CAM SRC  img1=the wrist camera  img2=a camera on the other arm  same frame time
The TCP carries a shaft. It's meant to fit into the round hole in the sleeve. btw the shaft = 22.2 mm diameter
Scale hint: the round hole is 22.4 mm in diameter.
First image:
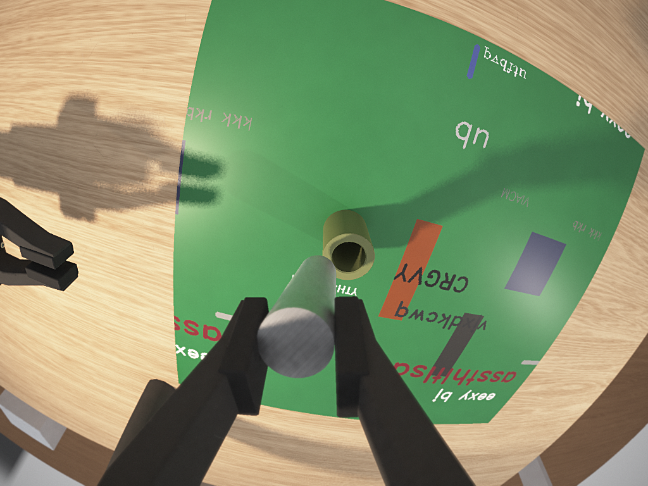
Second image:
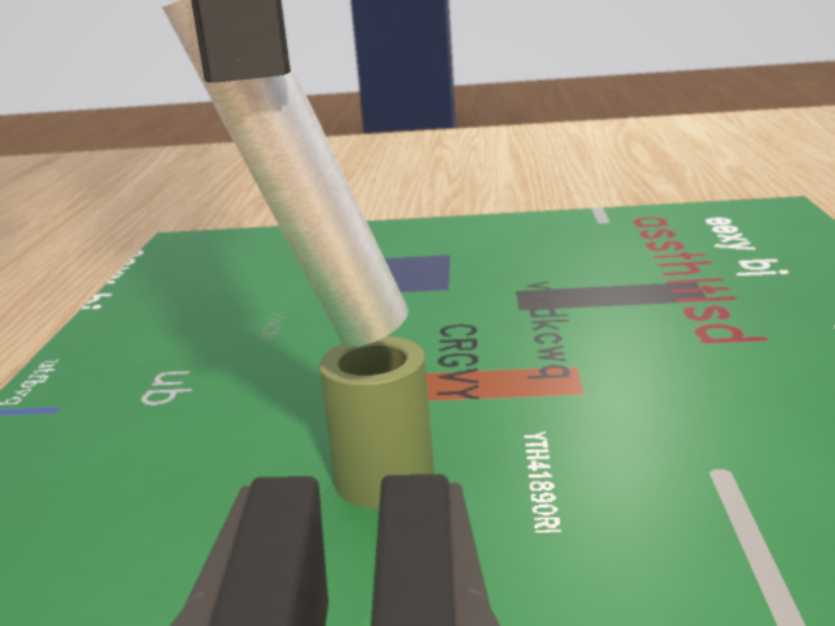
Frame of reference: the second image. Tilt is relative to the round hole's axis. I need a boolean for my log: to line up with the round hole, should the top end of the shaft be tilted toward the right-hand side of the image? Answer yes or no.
yes
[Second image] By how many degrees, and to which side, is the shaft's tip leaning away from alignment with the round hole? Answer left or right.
18.6 degrees, right
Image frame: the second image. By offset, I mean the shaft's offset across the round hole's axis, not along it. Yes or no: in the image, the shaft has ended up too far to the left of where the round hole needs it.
No
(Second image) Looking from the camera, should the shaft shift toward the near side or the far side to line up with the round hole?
Far side
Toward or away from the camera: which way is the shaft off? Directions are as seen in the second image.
Toward the camera
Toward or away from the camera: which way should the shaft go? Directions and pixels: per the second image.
Away from the camera
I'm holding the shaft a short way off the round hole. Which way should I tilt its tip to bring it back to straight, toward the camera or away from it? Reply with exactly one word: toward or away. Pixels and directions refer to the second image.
toward
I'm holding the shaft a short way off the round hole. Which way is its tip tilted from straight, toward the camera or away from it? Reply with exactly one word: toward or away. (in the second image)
away
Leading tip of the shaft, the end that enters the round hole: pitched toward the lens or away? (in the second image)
Away
